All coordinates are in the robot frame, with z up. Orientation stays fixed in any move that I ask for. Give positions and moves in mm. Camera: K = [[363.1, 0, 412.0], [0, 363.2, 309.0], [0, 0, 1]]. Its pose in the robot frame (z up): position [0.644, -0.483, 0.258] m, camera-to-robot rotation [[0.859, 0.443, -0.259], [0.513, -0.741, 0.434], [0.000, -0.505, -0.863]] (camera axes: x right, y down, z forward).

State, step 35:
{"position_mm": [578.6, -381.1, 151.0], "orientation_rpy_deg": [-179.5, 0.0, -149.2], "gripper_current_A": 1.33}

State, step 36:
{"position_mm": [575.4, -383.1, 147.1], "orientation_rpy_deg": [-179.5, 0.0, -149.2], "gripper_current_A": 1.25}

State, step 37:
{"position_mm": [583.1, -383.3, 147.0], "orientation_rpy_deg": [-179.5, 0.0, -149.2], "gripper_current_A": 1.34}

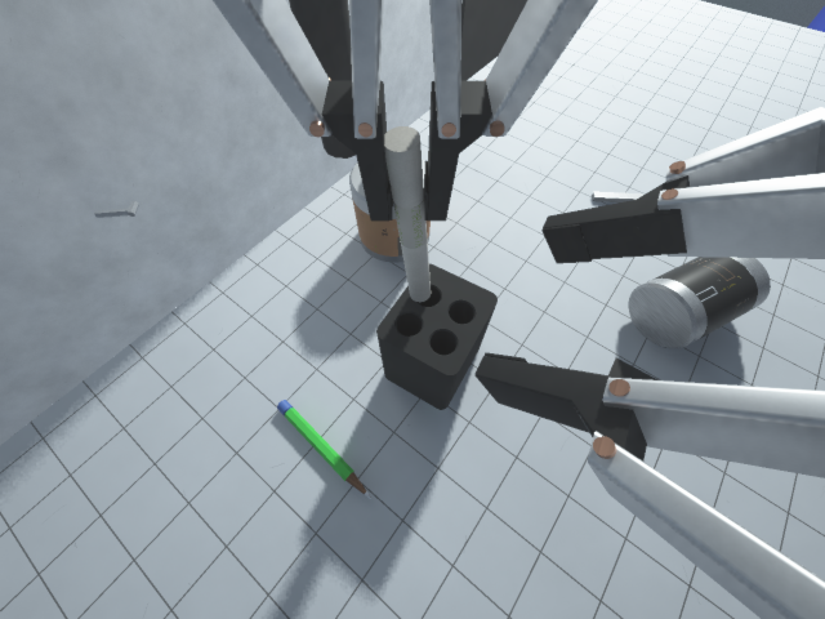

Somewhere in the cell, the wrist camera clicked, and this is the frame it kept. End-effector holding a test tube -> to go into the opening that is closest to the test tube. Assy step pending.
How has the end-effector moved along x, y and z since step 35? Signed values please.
[4.5, -2.2, -4.0]
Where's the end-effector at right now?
[583.1, -383.3, 147.0]
